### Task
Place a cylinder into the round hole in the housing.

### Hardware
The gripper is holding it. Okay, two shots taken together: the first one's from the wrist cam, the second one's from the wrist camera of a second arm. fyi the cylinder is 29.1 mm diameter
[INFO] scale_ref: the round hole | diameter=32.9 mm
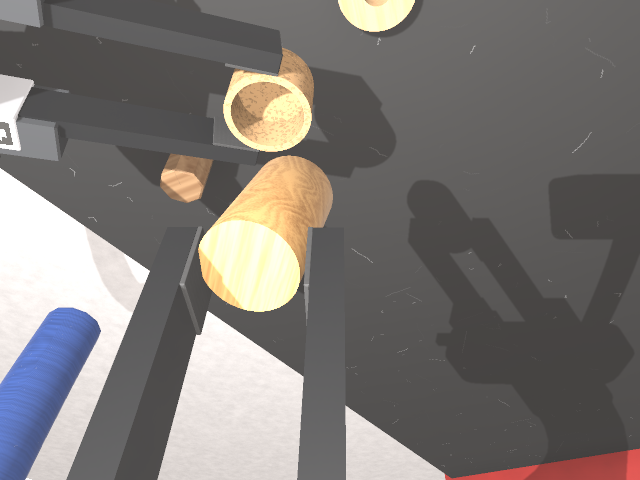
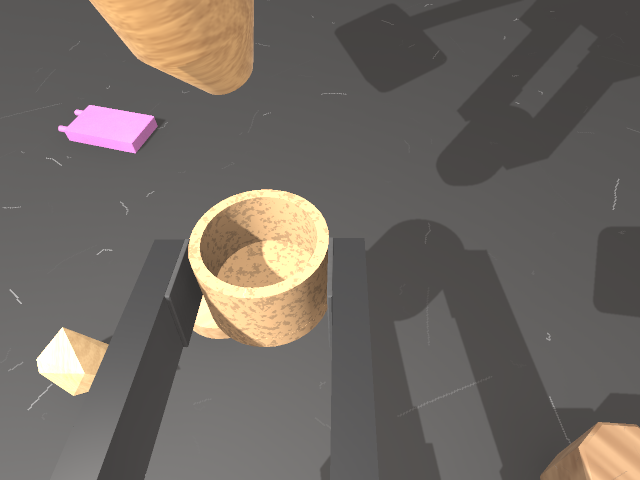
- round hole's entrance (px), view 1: (267, 115)
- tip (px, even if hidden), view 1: (304, 176)
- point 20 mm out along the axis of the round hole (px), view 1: (262, 141)
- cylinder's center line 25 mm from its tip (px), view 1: (287, 203)
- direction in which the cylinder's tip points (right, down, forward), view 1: [0.20, -0.48, 0.85]
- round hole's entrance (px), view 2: (258, 238)
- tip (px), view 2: (227, 72)
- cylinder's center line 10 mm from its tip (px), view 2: (206, 40)
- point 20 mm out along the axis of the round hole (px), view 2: (247, 187)
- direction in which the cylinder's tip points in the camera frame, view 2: [0.28, 0.41, 0.87]
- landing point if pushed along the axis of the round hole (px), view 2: (252, 192)
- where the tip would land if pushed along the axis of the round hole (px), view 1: (309, 119)

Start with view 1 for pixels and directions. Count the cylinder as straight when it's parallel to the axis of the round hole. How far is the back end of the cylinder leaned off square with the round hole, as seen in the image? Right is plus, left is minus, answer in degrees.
-12°

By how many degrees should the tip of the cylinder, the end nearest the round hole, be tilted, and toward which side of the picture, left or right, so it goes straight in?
12° to the left

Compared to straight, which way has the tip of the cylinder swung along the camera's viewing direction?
Away from the camera
